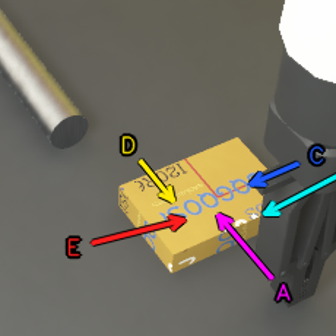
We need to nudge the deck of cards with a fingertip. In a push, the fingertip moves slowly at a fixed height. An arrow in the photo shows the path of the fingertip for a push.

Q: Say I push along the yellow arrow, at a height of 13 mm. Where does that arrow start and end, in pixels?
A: From (141, 161) to (172, 200)

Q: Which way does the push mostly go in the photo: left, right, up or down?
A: down

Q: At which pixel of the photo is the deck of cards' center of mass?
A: (205, 202)

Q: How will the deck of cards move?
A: It slides, and turns counterclockwise by about 15° (seen from above).
